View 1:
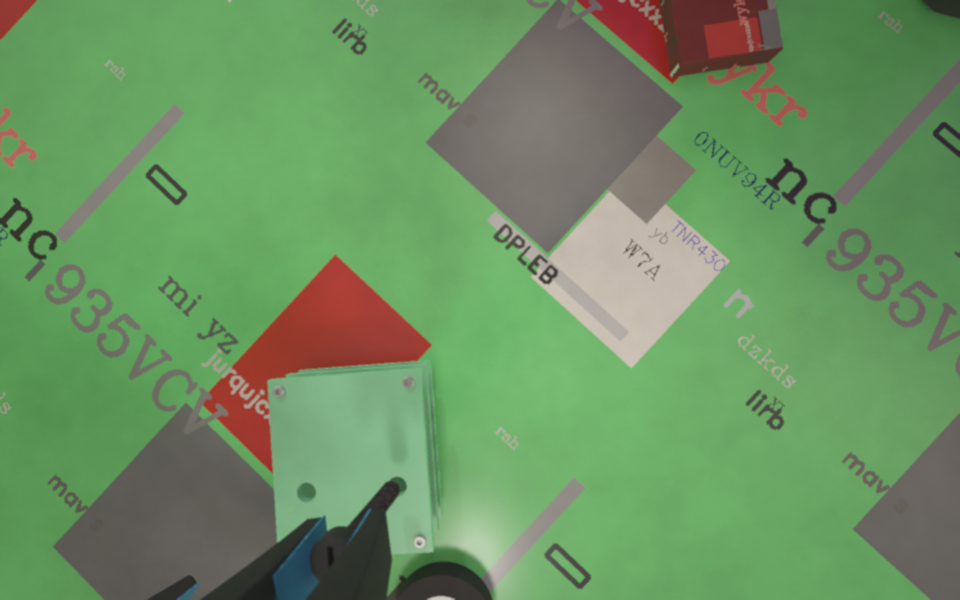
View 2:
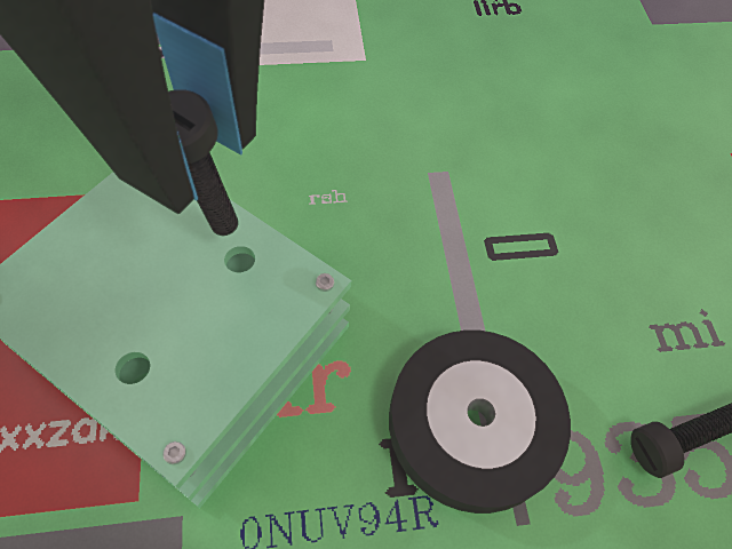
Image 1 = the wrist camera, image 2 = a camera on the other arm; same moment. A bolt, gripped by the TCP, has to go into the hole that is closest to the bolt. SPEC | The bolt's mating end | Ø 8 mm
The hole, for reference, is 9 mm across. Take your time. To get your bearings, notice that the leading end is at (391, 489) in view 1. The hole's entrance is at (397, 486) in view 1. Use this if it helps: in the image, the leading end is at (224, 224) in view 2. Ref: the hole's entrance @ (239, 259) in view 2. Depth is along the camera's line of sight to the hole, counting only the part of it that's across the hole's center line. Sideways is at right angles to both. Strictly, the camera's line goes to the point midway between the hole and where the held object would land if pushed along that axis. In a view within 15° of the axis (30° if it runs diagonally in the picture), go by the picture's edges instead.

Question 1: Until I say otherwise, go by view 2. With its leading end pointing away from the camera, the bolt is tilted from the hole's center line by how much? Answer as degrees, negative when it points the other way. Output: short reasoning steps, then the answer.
Leading end at (224, 224)
30 mm back along its center line: (196, 163)
If it were straight, that would be at (206, 153)
The difference has a component of 7.8 px towards the camera
At about 3.3 px/mm, that's 7.8 / 3.3 = 2.4 mm
Its back end leans asin(2.4 / 30) = 5° that way, so its leading end points away from the camera
Answer: 5

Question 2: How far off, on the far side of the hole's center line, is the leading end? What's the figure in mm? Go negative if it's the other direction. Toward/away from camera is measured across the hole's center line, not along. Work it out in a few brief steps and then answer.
View 2: leading end at (224, 224), hole at (239, 259)
View 1: leading end at (391, 489), hole at (397, 486)
Let g be the gap along the axis, d the offset away from view 2's camera, and s the offset to the right in view 2
s ≈ -1.7 mm
In view 2 it looks 10.5 mm out along the axis: 0.52 g + 0.85 d + 0.01 s = 10.5
In view 1 it looks 1.9 mm out along the axis: 0.45 g - 0.89 d + 0.05 s = 1.9
Solving: g = 13.1 mm, d = 4.4 mm
Answer: 4.4

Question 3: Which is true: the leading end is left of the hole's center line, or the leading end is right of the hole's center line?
Left

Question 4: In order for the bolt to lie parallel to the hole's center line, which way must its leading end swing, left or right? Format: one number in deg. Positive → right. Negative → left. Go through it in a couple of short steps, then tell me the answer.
Leading end at (224, 224)
30 mm back along its center line: (196, 163)
If it were straight, that would be at (206, 153)
The difference has a component of 12.4 px left
At about 4.35 px/mm, that's 12.4 / 4.35 = 2.9 mm
Its back end leans asin(2.9 / 30) = 6° that way, so its leading end points right
Answer: -6
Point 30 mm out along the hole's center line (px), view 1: (377, 522)
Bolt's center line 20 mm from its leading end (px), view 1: (371, 514)
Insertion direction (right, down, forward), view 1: [0.03, 0.03, 1.00]
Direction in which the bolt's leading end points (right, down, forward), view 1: [0.15, 0.01, 0.99]
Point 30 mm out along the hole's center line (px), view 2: (225, 198)
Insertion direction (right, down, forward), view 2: [-0.05, 0.50, 0.87]
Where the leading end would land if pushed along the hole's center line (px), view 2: (231, 248)
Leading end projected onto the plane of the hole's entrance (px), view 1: (399, 476)

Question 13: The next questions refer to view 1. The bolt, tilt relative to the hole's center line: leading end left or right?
Right

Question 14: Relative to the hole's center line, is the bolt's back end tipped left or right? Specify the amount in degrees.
Left, 6°
